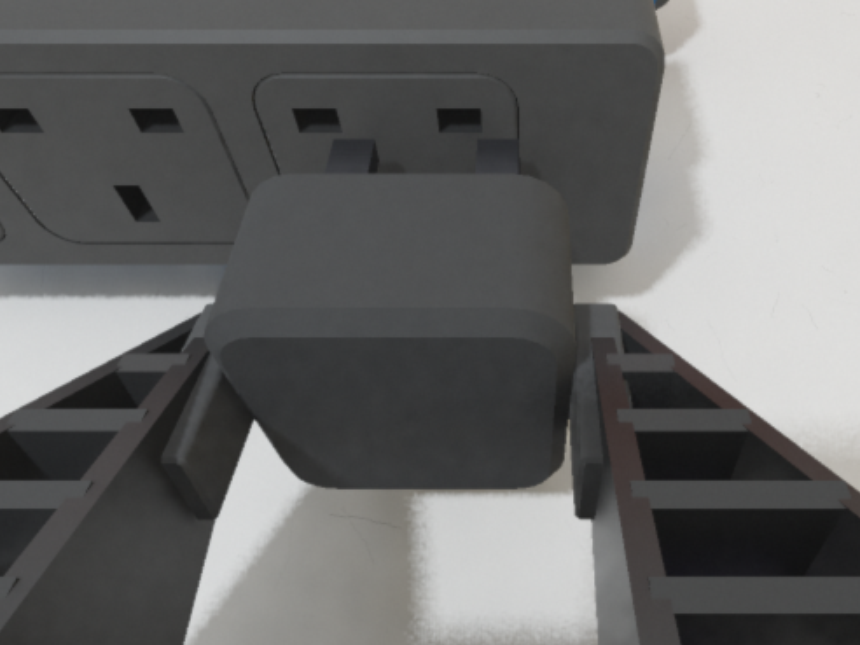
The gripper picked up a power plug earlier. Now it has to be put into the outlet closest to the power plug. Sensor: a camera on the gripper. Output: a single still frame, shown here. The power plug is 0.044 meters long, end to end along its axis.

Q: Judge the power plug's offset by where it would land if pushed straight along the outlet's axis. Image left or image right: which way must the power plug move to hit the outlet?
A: Image left
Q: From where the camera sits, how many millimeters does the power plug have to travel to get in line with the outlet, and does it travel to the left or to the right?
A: 6.5 mm, to the left
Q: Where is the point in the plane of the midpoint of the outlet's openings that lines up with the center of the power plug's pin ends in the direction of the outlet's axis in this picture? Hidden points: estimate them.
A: (435, 183)
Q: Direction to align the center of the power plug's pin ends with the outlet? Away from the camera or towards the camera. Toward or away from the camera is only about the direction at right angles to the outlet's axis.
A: towards
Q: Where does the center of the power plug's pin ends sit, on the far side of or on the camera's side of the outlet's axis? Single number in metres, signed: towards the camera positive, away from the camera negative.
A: -0.0013
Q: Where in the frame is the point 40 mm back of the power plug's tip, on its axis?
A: (410, 400)
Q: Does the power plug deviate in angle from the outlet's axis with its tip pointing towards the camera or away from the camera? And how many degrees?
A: 0°
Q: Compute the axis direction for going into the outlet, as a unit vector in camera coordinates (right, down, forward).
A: [0.00, -0.82, 0.58]
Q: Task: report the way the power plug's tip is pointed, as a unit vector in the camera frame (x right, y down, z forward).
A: [0.00, -0.82, 0.58]
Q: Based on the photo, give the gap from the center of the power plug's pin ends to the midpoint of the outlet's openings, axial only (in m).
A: 0.0029 m
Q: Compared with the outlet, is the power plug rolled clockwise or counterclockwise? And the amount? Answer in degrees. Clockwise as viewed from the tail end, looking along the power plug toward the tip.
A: 0°
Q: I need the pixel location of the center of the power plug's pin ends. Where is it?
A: (434, 194)
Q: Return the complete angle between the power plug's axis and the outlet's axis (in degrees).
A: 0°
